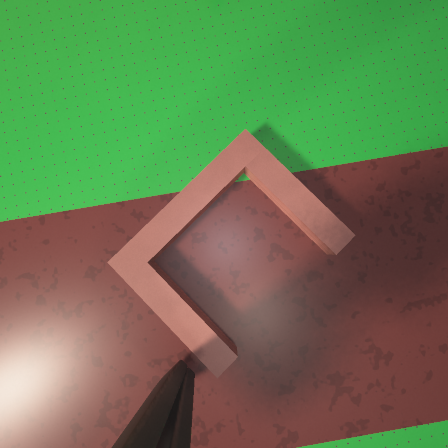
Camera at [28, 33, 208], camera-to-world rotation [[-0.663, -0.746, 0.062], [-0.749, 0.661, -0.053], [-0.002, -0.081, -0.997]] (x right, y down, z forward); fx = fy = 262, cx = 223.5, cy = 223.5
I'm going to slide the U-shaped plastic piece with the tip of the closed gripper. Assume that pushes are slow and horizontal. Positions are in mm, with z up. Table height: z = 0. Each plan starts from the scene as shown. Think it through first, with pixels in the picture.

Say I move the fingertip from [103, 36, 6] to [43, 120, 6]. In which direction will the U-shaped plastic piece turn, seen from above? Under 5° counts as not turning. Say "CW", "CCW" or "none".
Center of mass: [218, 235]
Path: [157, 175] to [123, 307]
Looking along the push, its line passes 57 mm right of the center of mass.
Pushing on the right turns it counterclockwise.
Answer: CCW

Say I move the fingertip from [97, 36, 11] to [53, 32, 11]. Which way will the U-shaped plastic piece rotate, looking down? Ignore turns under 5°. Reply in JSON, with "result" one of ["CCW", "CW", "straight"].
Center of mass: [218, 235]
Path: [160, 179] to [202, 219]
Looking along the push, its line passes 1 mm left of the center of mass.
That leaves almost no lever to turn it.
Answer: {"result": "straight"}

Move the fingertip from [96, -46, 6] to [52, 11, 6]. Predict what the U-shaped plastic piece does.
Center of mass: [218, 235]
Path: [242, 115] to [224, 203]
The line of the push goes through the center of mass.
The fingertip meets that side 56° from head-on, so it slides along it, and the force ends up left of the center of mass.
That turns it clockwise.
Answer: It slides, and turns clockwise by about 15° (seen from above).

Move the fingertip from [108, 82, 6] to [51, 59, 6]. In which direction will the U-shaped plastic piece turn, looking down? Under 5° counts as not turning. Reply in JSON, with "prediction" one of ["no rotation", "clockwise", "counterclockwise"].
Center of mass: [218, 235]
Path: [108, 209] to [178, 244]
Looking along the push, its line passes 20 mm right of the center of mass.
Pushing on the right turns it counterclockwise.
Answer: {"prediction": "counterclockwise"}

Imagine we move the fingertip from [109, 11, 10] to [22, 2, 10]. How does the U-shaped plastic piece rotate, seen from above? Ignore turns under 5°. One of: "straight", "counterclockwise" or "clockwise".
Center of mass: [218, 235]
Path: [176, 148] to [259, 224]
Looking along the push, its line passes 27 mm left of the center of mass.
Pushing on the left turns it clockwise.
Answer: clockwise
